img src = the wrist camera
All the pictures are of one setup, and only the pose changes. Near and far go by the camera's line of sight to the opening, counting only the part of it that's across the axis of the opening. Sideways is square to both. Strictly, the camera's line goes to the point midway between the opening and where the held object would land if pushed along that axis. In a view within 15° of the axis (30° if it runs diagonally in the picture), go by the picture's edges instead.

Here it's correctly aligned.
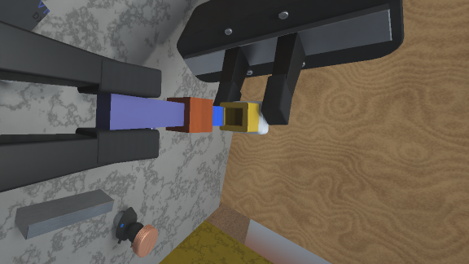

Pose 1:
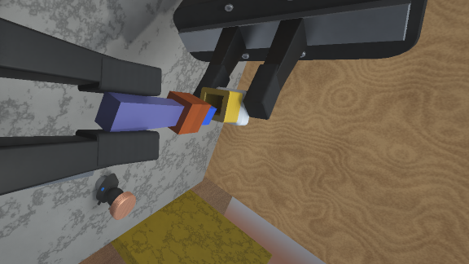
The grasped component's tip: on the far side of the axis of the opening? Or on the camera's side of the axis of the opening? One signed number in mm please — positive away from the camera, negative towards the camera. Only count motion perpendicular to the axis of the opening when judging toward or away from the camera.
3
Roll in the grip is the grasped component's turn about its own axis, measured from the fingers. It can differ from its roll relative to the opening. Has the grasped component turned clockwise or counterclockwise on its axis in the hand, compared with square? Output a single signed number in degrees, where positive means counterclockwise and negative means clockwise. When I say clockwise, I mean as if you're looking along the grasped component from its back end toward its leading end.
-27
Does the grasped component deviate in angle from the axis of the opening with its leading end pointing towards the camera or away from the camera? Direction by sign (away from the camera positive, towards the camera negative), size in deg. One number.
6
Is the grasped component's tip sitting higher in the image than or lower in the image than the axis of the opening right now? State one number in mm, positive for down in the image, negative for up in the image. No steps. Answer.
5
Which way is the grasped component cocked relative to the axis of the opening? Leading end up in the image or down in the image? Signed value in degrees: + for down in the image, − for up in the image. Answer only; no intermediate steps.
-1

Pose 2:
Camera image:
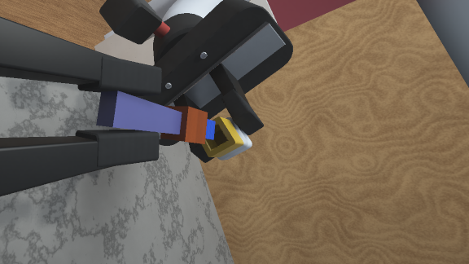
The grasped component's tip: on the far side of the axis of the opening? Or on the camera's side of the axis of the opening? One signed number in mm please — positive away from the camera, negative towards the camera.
3
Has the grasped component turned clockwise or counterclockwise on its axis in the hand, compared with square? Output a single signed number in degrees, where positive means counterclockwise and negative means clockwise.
0
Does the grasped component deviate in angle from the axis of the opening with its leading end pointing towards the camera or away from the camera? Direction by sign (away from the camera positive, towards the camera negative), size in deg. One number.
-3
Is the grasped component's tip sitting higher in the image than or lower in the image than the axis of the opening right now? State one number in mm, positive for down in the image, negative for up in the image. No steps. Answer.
-3
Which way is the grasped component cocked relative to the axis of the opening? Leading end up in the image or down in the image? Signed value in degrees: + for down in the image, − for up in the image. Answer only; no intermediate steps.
1

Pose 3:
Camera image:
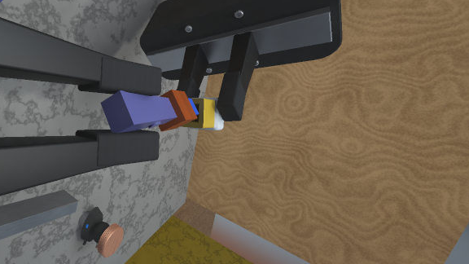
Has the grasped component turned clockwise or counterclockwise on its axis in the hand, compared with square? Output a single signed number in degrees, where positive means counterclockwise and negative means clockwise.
27
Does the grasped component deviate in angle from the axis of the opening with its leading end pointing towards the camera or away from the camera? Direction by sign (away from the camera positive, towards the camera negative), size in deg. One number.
11
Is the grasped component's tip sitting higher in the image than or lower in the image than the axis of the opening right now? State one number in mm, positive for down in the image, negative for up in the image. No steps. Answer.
-1
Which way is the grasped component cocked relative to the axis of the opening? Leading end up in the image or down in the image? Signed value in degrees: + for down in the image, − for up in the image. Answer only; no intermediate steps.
-2

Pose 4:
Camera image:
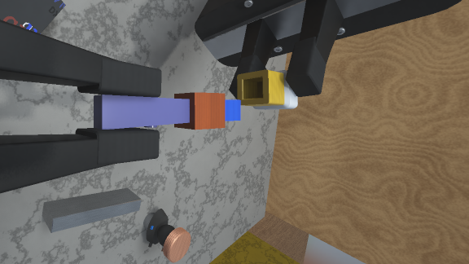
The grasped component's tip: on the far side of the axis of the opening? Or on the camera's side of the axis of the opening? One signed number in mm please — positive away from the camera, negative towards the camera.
1
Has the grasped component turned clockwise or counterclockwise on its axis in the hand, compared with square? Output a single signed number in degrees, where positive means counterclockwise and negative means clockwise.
0
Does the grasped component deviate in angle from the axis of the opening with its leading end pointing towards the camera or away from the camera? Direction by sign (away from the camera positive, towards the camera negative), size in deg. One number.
-3
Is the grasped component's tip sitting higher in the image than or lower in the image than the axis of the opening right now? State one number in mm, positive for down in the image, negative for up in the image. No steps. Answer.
11
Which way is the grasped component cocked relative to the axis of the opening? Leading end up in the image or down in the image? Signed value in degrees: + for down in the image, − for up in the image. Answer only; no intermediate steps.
-3

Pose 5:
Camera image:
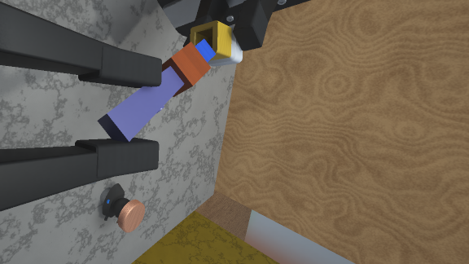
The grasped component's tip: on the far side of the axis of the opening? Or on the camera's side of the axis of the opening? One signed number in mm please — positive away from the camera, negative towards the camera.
-5
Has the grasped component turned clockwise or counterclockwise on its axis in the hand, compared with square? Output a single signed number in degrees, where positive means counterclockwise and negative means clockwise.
23
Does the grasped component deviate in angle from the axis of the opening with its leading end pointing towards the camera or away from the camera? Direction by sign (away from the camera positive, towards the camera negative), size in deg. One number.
20
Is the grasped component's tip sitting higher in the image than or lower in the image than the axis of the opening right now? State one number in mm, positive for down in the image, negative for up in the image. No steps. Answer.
5
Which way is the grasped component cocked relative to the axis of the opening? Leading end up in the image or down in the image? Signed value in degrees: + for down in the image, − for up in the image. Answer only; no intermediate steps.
-29

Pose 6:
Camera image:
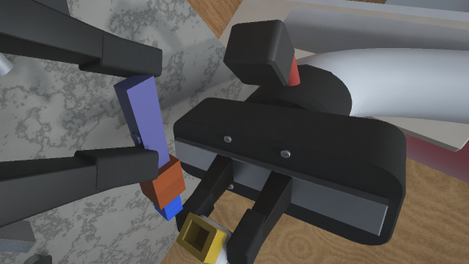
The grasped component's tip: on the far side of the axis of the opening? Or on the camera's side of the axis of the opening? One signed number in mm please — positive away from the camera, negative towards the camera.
7
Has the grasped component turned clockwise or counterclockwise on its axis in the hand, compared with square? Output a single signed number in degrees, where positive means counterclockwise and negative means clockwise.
-28
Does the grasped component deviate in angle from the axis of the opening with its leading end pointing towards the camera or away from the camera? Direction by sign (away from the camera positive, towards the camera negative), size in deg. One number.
8
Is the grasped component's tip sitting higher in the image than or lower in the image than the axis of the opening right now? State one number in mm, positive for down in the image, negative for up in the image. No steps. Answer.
-6
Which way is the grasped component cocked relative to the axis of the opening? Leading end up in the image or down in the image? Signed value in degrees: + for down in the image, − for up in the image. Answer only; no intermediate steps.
30

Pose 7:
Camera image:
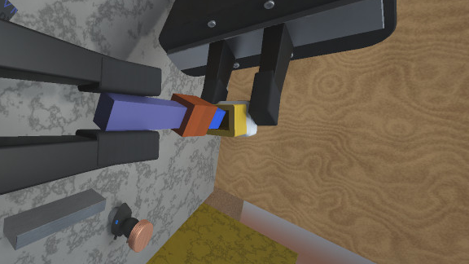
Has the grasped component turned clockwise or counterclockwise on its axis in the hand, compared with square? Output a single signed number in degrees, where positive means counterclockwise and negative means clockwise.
-24
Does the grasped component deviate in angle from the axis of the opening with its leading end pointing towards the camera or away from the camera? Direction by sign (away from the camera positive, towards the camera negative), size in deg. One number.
-1
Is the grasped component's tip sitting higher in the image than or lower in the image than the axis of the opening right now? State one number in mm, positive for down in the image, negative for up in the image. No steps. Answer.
-2
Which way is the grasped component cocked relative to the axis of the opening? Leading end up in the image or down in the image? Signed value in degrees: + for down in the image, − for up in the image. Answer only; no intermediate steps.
5
